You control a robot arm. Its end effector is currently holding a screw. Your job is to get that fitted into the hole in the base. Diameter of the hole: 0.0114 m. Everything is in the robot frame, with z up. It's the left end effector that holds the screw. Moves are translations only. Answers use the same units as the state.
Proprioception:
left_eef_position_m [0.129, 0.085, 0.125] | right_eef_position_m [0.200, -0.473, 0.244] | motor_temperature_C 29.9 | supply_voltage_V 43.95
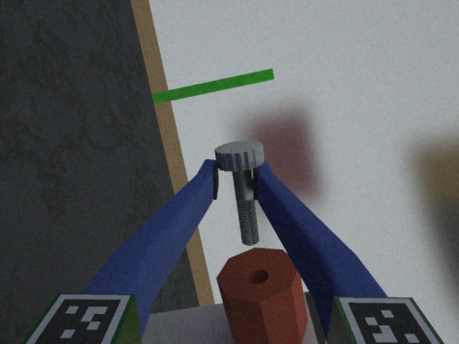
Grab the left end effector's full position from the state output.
[0.129, 0.085, 0.125]
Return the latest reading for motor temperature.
29.9 C
